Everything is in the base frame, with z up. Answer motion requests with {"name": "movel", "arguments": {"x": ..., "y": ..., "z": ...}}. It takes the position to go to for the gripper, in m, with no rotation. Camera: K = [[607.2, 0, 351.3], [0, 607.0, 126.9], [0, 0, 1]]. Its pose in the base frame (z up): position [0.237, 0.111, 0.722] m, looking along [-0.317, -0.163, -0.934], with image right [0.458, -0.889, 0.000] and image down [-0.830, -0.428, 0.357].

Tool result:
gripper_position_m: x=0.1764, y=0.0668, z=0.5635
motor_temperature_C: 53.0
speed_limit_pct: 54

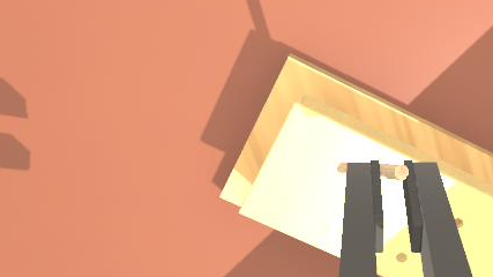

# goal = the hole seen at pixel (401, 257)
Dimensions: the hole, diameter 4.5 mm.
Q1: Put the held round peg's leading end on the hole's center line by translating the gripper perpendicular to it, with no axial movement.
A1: {"name": "movel", "arguments": {"x": 0.1450, "y": 0.0246, "z": 0.5635}}

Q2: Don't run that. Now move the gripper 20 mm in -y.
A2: {"name": "movel", "arguments": {"x": 0.1764, "y": 0.0468, "z": 0.5635}}
